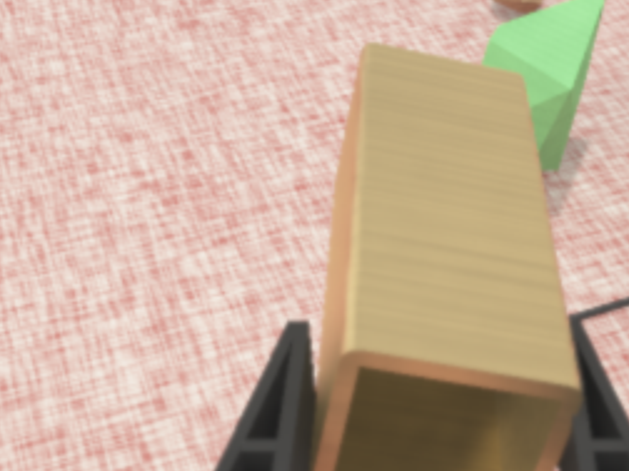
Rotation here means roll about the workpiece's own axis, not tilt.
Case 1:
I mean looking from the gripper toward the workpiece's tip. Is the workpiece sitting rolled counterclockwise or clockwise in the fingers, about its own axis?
Clockwise
